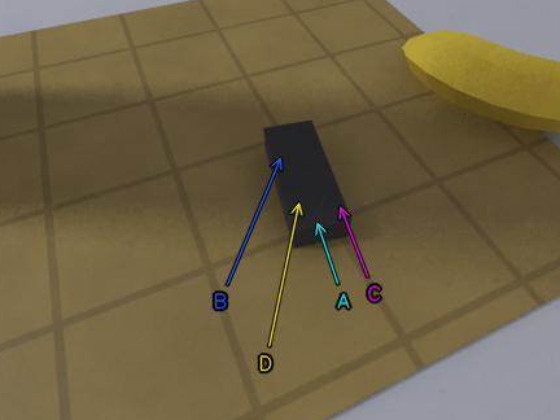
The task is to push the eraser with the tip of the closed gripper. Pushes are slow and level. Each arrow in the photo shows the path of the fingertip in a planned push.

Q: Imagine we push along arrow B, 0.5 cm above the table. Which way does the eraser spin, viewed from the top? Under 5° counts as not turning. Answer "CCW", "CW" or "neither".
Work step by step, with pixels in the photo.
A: The push goes from (227, 284) to (280, 158).
In the photo, it goes mostly up.
The center of mass is at (303, 179).
The push's line passes left of the center of mass.
Pushing up, left of the center of mass, turns it clockwise.
Answer: CW
